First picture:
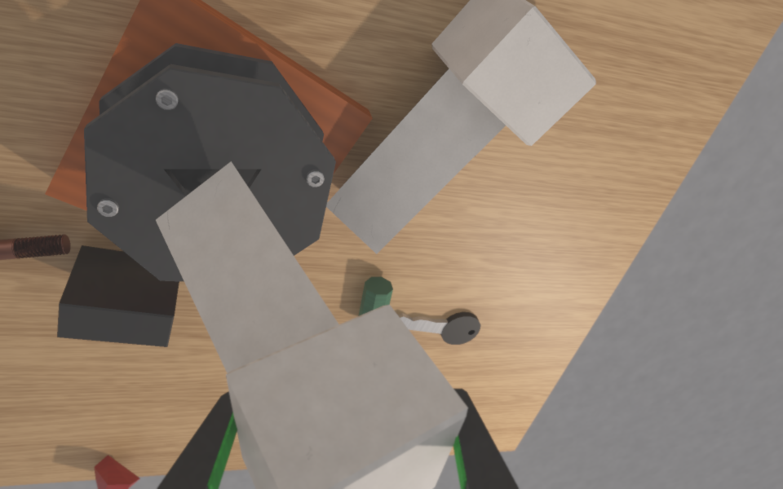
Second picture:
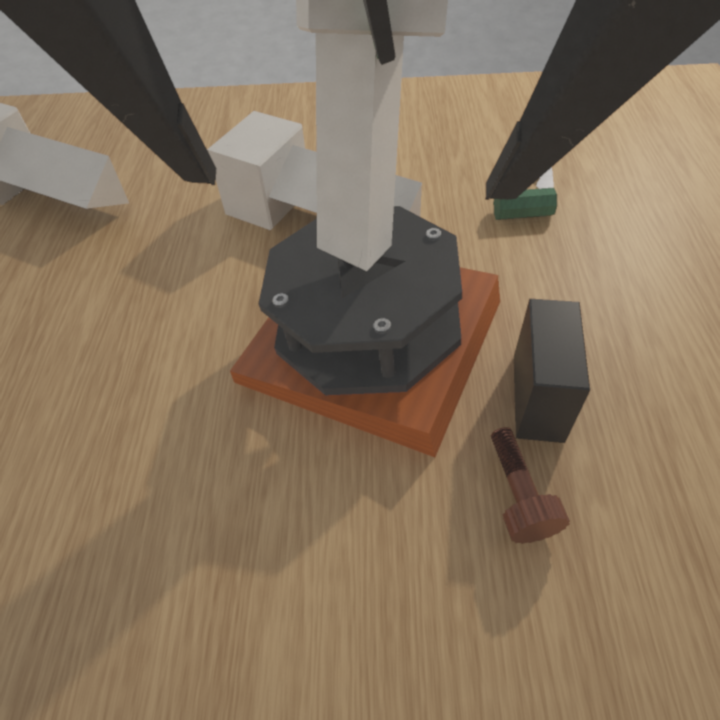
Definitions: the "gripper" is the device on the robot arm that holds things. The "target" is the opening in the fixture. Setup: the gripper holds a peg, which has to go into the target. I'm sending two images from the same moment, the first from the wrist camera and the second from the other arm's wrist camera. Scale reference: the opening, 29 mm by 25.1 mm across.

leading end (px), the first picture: (210, 204)
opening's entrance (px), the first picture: (215, 193)
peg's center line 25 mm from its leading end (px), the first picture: (240, 257)
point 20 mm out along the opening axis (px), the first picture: (215, 225)
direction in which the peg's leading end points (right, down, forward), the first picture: [-0.53, -0.64, 0.56]
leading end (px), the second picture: (358, 254)
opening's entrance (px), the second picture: (361, 268)
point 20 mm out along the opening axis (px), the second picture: (354, 224)
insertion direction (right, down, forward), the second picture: [0.12, 0.63, 0.77]
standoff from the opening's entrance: 8.0 mm
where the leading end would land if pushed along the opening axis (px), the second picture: (361, 270)
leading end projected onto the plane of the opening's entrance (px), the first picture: (210, 192)
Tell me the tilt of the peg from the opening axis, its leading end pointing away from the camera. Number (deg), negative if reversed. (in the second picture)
-19
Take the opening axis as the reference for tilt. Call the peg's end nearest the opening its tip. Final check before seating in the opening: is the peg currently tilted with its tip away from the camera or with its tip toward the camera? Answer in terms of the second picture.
It is tilted with its tip 19° toward the camera.
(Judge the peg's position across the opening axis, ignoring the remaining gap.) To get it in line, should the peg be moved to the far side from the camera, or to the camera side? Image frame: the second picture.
To the far side from the camera, 1.5 mm.
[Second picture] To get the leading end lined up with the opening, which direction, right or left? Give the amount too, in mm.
0.2 mm right
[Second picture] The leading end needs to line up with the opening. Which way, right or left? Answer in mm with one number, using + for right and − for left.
0.2
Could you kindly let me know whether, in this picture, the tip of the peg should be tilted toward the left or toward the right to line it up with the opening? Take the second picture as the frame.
The tip should be tilted toward the right.
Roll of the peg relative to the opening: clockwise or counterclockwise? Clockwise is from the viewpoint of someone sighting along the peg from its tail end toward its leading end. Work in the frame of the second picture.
counterclockwise
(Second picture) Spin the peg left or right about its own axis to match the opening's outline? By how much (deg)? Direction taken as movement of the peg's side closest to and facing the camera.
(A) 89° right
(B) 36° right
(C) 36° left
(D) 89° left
C
